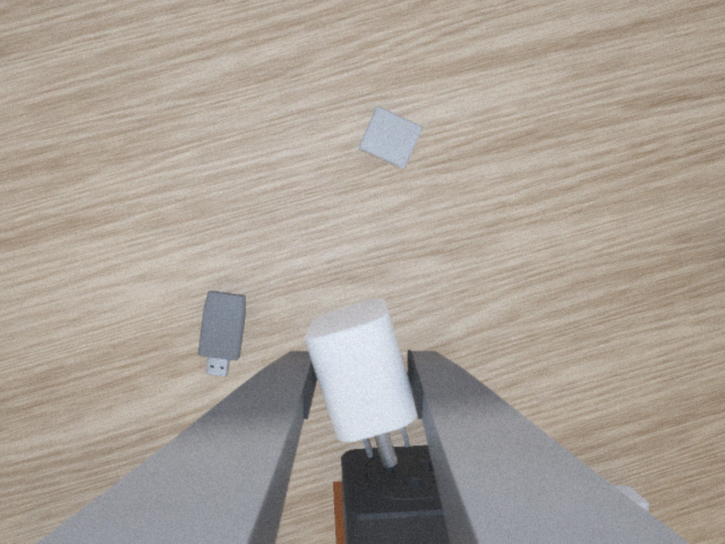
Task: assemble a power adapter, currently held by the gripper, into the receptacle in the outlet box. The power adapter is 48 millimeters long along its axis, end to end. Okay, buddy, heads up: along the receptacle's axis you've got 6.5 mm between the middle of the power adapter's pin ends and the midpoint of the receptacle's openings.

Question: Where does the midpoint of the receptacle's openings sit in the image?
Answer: [411, 473]

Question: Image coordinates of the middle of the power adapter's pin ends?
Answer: [389, 455]

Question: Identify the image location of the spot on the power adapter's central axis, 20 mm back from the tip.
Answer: [372, 398]

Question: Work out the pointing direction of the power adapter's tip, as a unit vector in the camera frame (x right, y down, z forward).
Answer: [0.28, 0.95, 0.13]

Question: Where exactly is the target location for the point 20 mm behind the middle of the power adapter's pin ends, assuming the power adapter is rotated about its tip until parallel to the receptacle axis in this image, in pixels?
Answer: [388, 395]

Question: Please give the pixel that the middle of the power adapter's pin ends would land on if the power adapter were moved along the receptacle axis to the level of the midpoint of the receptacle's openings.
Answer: [390, 475]

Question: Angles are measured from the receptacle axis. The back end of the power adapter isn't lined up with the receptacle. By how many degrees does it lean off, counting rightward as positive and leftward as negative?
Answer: -15°

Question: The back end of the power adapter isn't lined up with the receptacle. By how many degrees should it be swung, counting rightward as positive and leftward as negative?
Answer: +15°

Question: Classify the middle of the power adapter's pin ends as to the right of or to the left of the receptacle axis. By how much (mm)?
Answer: 7.0 mm left

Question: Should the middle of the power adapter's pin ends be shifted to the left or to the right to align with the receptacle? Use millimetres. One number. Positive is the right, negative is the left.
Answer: 7.0

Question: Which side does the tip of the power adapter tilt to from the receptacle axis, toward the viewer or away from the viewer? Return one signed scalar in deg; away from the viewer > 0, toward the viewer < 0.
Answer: 3

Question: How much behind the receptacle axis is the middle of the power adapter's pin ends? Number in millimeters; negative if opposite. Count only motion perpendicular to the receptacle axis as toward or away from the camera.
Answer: -1.2
